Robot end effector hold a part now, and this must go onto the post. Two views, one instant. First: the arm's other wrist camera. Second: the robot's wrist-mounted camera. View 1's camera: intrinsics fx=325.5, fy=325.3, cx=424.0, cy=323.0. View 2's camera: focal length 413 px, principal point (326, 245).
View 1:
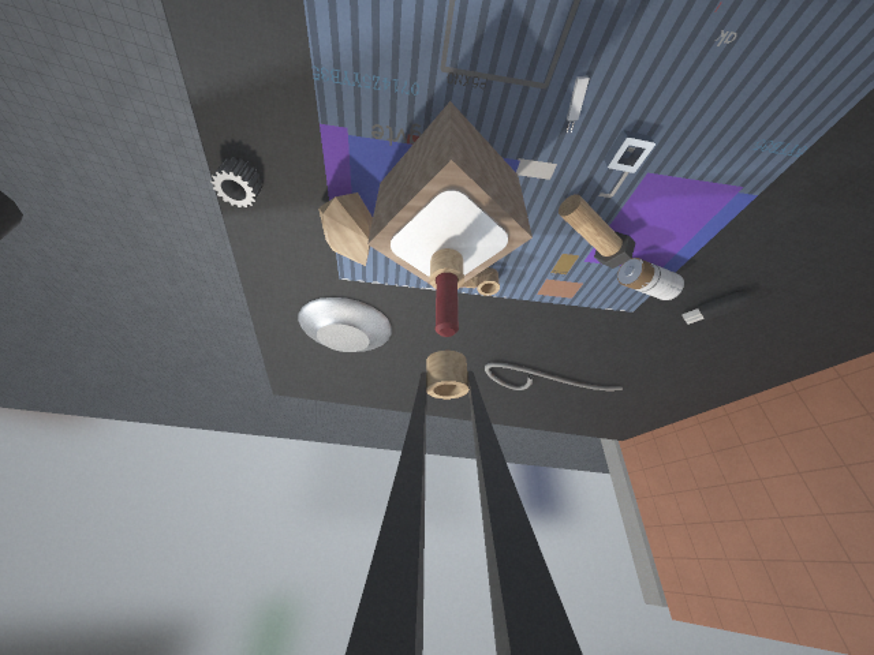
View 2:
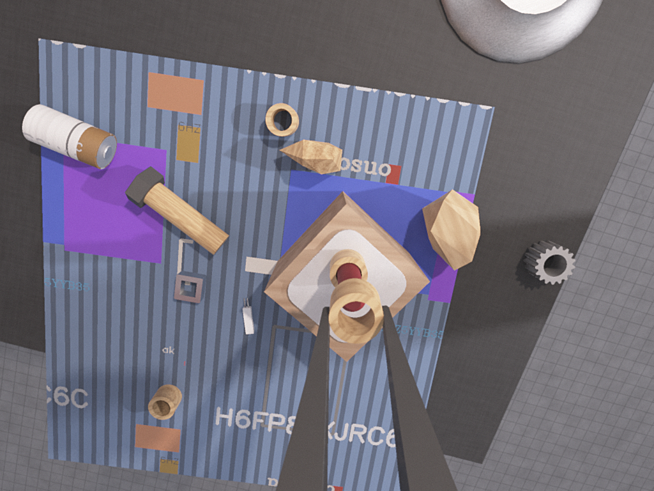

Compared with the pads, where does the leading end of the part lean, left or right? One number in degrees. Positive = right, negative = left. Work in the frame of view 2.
0

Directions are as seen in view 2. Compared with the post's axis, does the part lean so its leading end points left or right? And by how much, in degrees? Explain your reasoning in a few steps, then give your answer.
Leading end at (355, 301)
10 mm back along its center line: (355, 311)
If it were straight, that would be at (356, 310)
The difference has a component of 0.9 px left
At about 2.48 px/mm, that's 0.9 / 2.48 = 0.4 mm
Its rear end leans asin(0.4 / 10) = 2° that way, so its leading end points right
So: 2° right

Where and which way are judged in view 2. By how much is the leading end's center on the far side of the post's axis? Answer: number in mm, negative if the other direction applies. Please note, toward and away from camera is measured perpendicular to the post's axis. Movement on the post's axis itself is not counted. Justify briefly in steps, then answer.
View 2: leading end at (355, 301), post at (352, 300)
View 1: leading end at (446, 360), post at (446, 332)
Let g be the gap along the axis, d the offset away from view 2's camera, and s the offset to the right in view 2
s ≈ 0.9 mm
In view 2 it looks 0.5 mm out along the axis: 0.37 g + 0.93 d - 0.01 s = 0.5
In view 1 it looks 14.8 mm out along the axis: 0.83 g - 0.55 d + 0.07 s = 14.8
Solving: g = 14.3 mm, d = -5.2 mm
So: -5.2

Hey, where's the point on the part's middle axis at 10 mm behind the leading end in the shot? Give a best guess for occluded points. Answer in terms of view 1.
(447, 377)

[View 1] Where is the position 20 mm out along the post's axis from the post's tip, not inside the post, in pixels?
(447, 365)

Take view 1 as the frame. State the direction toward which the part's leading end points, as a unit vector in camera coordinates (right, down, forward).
[0.00, -0.81, 0.59]

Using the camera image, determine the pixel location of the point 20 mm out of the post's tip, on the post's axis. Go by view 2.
(355, 318)

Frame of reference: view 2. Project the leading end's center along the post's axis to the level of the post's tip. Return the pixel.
(353, 290)

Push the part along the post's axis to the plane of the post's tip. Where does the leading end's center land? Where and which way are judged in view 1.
(446, 337)
